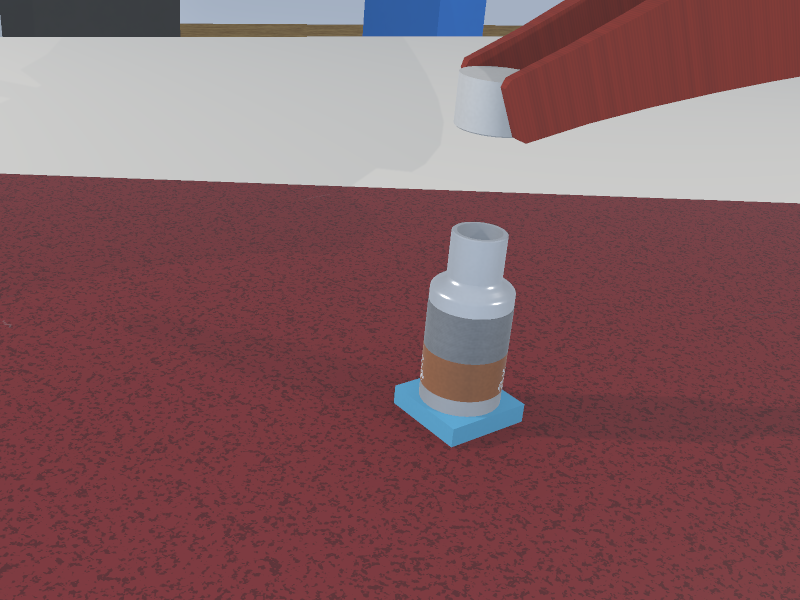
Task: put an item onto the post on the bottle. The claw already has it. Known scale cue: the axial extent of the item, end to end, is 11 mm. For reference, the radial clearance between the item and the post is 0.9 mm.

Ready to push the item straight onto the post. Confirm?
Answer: Yes. It's lined up and straight, so guide it straight on.
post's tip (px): (480,231)
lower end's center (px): (494,127)
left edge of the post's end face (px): (451,227)
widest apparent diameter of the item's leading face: 82 px
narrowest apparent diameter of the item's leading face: 19 px
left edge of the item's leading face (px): (453,122)
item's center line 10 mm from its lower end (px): (500,80)

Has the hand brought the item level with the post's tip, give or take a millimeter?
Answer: no
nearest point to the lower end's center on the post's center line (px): (493,126)
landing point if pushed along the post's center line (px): (480,232)
